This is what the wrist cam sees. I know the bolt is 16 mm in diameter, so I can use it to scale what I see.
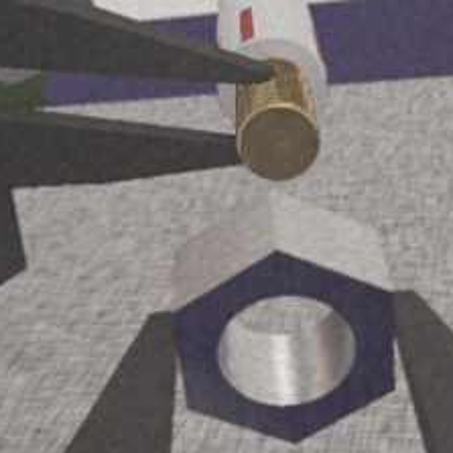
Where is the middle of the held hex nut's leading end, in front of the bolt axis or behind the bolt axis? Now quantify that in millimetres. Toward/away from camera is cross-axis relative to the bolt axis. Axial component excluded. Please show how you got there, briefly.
Leading end at (278, 285), bolt at (278, 143)
Gap along the axis ≈ 61.9 mm
Pushed straight on, it lands at (263, 125)
Its miss has a component of 19.4 px toward the viewer
Scale that way ≈ 5.12 px/mm
Offset = 19.4 / 5.12 = 3.8 mm
Answer: in front, 3.8 mm
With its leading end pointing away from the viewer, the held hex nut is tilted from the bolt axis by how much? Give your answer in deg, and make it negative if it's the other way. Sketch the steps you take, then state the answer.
If it were straight, the held hex nut would be seen about 28° from end-on
It's seen about 36° from end-on
Its back end leans 36 - 28 = 8° away from the viewer, so its leading end points toward the viewer
Answer: -8
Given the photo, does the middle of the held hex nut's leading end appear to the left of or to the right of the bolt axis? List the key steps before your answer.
Leading end at (278, 285), bolt at (278, 143)
Gap along the axis ≈ 61.9 mm
Pushed straight on, it lands at (263, 125)
Its miss has a component of 12.9 px to the left
Scale that way ≈ 5.46 px/mm
Offset = 12.9 / 5.46 = 2.4 mm
Answer: left
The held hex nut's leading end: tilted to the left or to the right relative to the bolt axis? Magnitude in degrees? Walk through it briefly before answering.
Leading end at (278, 285)
10 mm back along its center line: (284, 333)
If it were straight, that would be at (282, 324)
The difference has a component of 0.8 px to the right
At about 8.24 px/mm, that's 0.8 / 8.24 = 0.1 mm
Its back end leans asin(0.1 / 10) = 1° that way, so its leading end points to the left
Answer: left, 1°
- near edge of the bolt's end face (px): (274, 106)
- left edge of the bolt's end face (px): (239, 148)
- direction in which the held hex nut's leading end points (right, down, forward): [-0.02, -0.48, 0.87]
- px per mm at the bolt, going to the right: 5.4
